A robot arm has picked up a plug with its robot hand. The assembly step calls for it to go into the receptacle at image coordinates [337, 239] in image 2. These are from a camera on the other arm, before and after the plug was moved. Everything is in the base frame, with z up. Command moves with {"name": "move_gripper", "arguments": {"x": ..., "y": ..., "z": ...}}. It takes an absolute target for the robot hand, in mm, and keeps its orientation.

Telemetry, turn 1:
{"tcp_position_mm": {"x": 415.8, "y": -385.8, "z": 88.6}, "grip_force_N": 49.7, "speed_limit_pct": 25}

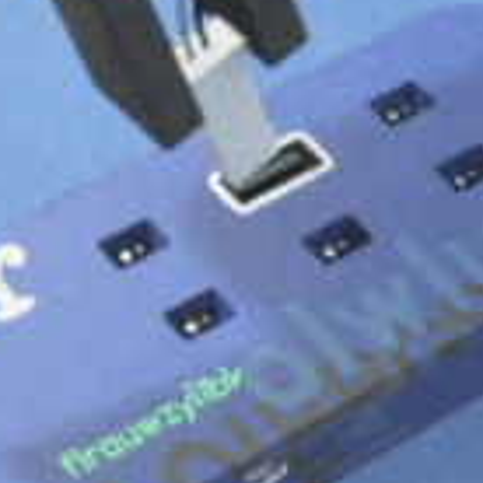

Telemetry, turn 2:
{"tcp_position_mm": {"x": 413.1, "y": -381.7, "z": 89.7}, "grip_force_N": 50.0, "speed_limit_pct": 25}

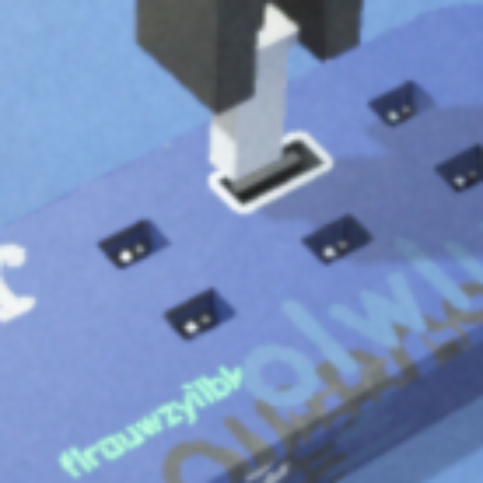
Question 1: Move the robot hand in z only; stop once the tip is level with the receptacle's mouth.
{"name": "move_gripper", "arguments": {"x": 413.1, "y": -381.7, "z": 83.6}}

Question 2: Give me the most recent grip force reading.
50.0 N

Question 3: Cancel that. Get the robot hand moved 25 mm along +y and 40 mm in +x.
{"name": "move_gripper", "arguments": {"x": 453.1, "y": -356.7, "z": 89.7}}

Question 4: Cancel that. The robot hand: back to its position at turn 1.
{"name": "move_gripper", "arguments": {"x": 415.8, "y": -385.8, "z": 88.6}}
